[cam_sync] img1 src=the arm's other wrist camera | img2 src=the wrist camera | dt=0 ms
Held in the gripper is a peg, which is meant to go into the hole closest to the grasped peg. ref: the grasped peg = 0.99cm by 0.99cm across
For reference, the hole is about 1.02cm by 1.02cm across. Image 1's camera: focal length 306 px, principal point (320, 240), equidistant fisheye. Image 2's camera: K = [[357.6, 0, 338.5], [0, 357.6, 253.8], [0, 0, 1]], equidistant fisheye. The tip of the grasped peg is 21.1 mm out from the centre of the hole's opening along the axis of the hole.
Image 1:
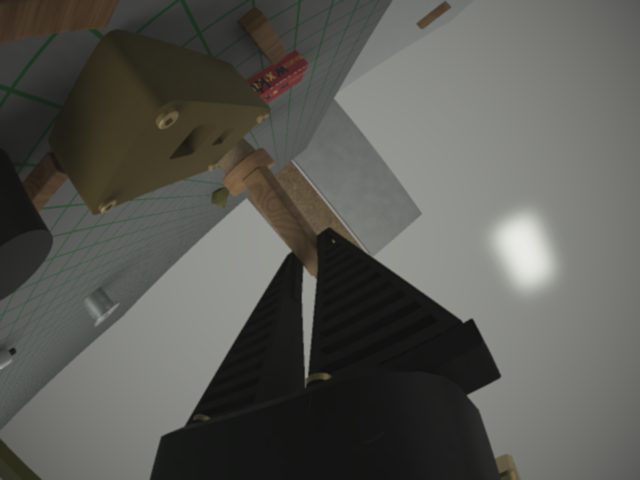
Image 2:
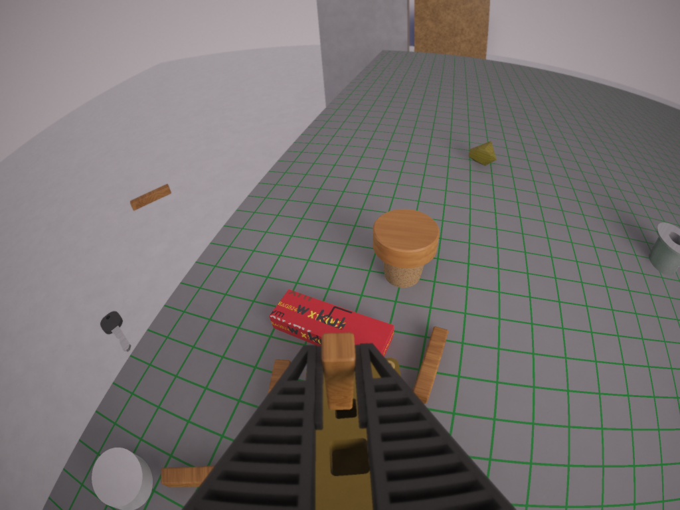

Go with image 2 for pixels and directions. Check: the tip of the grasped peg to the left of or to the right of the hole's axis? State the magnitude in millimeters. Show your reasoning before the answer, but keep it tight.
Leading end at (340, 399), hole at (345, 408)
Gap along the axis ≈ 21.1 mm
Pushed straight in, it lands at (342, 416)
Its miss has a component of 3.9 px to the left
Scale that way ≈ 2.13 px/mm
Offset = 3.9 / 2.13 = 1.8 mm
Answer: 1.8 mm left
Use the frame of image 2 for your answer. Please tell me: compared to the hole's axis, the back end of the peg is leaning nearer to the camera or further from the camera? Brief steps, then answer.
If it were straight, the peg would be seen about 24° from end-on
It's seen about 19° from end-on
Its back end leans 24 - 19 = 5° nearer to the camera, so its leading end points further from the camera
Answer: Nearer
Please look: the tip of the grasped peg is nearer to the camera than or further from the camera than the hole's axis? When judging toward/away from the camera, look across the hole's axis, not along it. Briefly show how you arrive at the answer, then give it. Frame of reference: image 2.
Image 2: leading end at (340, 399), hole at (345, 408)
Image 1: leading end at (253, 172), hole at (224, 136)
Let g be the gap along the axis, d the offset away from image 2's camera, and s the offset to the right in image 2
s ≈ -1.9 mm
In image 2 it looks 4.1 mm out along the axis: 0.37 g + 0.93 d + 0.01 s = 4.1
In image 1 it looks 19.2 mm out along the axis: 0.97 g + 0.24 d + 0.11 s = 19.2
Solving: g = 21.0 mm, d = -3.9 mm
Answer: Nearer
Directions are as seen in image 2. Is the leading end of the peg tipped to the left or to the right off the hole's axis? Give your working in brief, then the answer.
Leading end at (340, 399)
30 mm back along its center line: (339, 371)
If it were straight, that would be at (334, 365)
The difference has a component of 3.5 px to the right
At about 2.89 px/mm, that's 3.5 / 2.89 = 1.2 mm
Its back end leans asin(1.2 / 30) = 2° that way, so its leading end points to the left
Answer: Left
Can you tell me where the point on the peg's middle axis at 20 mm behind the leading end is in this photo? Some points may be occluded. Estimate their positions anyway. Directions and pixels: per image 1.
(282, 211)
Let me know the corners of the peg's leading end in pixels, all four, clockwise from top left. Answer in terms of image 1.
(242, 179), (257, 166), (265, 165), (250, 177)
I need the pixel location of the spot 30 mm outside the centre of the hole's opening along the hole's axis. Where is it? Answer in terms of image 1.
(267, 188)
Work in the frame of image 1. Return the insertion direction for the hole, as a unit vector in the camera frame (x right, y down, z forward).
[-0.63, -0.75, -0.19]
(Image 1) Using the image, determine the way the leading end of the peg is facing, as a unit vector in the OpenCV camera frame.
[-0.58, -0.80, -0.14]
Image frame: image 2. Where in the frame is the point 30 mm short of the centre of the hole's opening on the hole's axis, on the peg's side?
(341, 381)
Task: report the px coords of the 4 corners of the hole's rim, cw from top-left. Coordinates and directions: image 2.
(334, 399), (355, 397), (357, 416), (335, 418)
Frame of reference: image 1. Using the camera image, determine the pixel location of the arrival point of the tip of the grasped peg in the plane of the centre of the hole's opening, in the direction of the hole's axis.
(222, 134)
